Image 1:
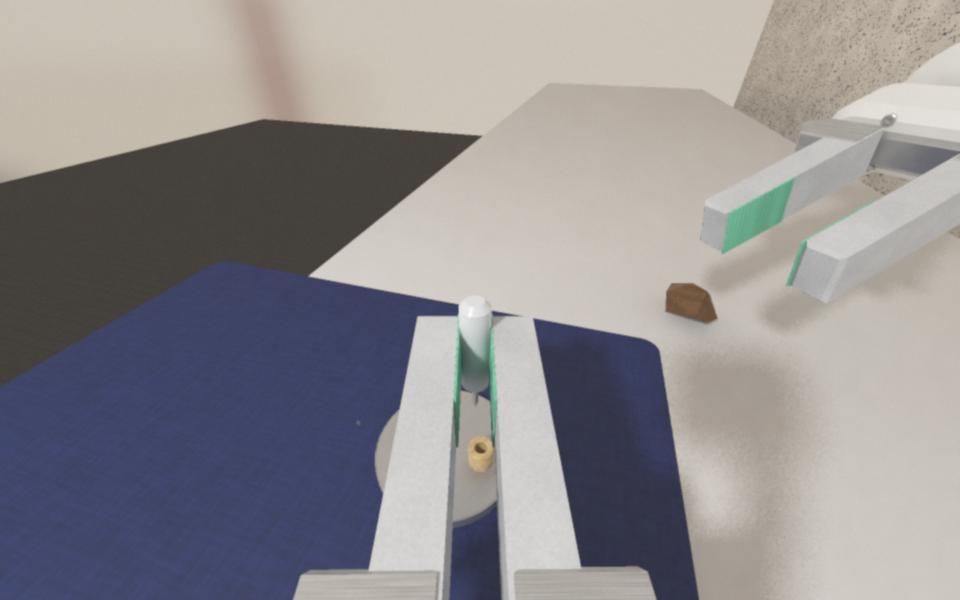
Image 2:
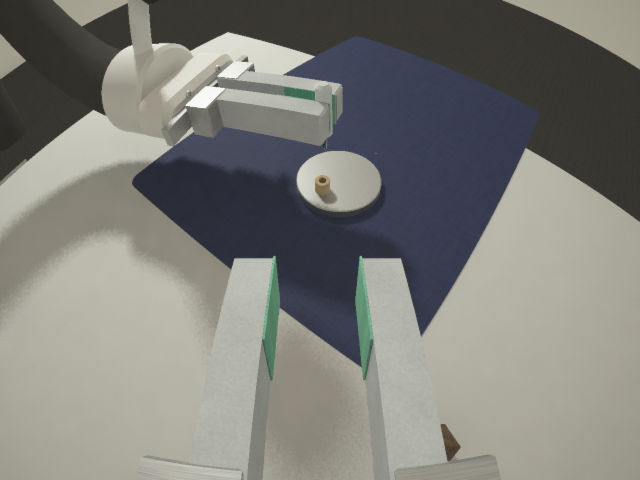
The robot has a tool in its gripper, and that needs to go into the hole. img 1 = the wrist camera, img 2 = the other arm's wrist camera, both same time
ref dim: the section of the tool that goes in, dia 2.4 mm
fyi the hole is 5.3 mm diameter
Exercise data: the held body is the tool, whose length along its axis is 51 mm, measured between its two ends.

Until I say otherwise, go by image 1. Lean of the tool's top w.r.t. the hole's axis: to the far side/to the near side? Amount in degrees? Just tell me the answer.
1.4° to the near side
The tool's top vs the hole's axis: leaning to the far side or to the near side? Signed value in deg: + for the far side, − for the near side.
-1.4
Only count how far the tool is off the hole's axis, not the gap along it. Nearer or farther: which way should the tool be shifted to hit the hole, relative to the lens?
Nearer
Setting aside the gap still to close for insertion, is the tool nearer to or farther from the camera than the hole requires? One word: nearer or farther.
farther
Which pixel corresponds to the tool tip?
(475, 406)
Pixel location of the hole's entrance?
(481, 447)
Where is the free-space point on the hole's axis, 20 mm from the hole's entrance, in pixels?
(481, 417)
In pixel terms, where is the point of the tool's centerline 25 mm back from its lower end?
(475, 361)
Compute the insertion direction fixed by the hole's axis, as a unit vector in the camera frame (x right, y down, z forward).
[-0.01, 0.80, 0.60]
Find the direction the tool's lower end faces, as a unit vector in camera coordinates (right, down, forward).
[-0.01, 0.79, 0.61]
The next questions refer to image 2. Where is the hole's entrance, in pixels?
(322, 180)
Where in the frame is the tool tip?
(325, 150)
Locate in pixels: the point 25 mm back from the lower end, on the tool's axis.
(324, 119)
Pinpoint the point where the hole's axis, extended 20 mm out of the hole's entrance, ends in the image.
(322, 159)
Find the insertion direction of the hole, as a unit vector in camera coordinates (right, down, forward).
[0.01, 0.56, 0.83]
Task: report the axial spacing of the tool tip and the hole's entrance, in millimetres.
25.4
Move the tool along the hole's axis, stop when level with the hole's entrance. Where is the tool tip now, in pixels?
(325, 178)
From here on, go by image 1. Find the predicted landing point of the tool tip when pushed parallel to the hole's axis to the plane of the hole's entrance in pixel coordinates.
(475, 444)
